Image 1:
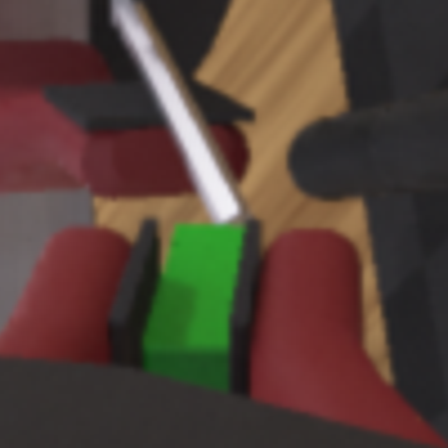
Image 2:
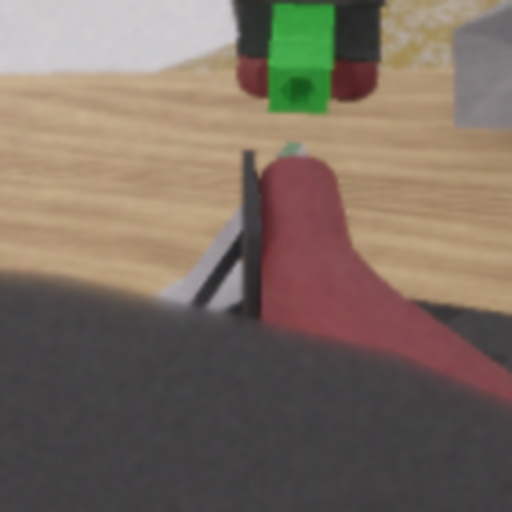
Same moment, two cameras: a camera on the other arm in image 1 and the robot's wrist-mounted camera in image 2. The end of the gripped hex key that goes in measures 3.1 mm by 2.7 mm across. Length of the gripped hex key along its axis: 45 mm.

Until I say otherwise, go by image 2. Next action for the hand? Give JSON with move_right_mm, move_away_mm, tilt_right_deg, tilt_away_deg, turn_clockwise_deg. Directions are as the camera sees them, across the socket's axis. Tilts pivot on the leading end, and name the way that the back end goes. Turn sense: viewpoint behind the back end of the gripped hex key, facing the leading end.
{"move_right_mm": 0.0, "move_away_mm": -1.3, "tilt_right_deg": 13, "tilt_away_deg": 18, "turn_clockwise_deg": 0}
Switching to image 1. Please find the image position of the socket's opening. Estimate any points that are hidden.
x=215, y=264
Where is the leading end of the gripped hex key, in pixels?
x=238, y=228
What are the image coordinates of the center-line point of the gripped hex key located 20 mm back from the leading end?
x=181, y=115
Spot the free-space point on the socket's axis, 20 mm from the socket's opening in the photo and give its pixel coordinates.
x=231, y=186
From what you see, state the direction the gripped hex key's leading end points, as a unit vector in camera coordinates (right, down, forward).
[0.27, 0.58, -0.77]
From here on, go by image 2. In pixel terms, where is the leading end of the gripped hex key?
x=294, y=154
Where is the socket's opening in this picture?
x=298, y=91
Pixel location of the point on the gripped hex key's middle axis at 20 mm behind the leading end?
x=238, y=232
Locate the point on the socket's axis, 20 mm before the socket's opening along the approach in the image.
x=290, y=221
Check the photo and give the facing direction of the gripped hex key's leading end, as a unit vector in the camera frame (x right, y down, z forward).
[0.33, -0.43, 0.84]
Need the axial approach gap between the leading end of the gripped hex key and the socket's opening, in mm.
9
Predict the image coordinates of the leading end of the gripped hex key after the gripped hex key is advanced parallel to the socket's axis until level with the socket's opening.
x=298, y=101
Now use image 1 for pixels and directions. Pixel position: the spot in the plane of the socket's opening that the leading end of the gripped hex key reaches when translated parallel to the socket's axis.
x=232, y=264
